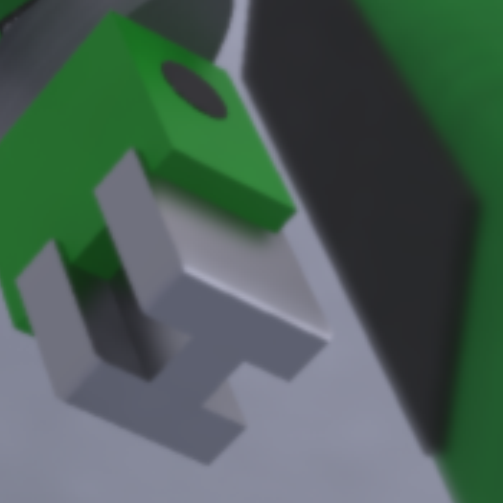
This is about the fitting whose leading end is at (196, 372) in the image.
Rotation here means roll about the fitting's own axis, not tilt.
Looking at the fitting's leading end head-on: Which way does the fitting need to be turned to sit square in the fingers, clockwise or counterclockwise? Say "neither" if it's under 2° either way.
clockwise
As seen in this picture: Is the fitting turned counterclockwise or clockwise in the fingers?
counterclockwise
